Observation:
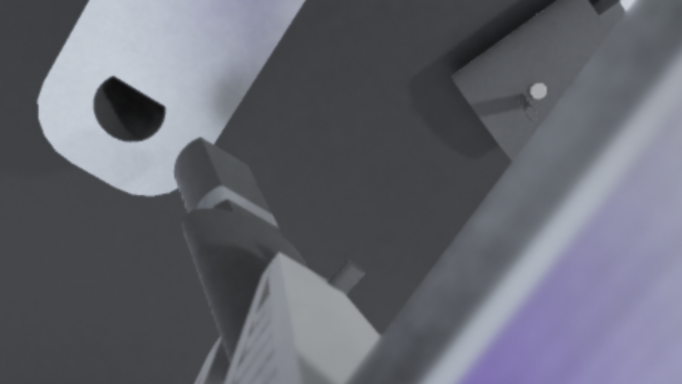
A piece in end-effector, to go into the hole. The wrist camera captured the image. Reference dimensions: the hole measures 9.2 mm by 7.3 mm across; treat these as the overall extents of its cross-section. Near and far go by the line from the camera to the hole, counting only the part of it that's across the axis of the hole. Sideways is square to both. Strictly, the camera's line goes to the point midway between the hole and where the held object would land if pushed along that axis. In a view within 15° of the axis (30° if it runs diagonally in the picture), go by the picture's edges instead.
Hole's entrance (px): (129, 108)
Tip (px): (210, 165)
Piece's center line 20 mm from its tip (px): (254, 266)
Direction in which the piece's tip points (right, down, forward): [-0.34, -0.54, 0.77]
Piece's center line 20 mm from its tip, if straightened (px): (187, 236)
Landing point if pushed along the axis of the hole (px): (222, 130)

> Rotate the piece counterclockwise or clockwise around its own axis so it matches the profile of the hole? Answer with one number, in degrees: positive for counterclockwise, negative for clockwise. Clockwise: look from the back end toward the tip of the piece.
8

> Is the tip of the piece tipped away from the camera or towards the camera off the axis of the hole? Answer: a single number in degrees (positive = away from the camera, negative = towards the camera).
-2

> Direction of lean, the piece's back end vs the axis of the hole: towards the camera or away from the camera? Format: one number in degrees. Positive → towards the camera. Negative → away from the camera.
-2

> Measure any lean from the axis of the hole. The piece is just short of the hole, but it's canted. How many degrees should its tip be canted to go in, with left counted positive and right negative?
-22°
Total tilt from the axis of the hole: 22°
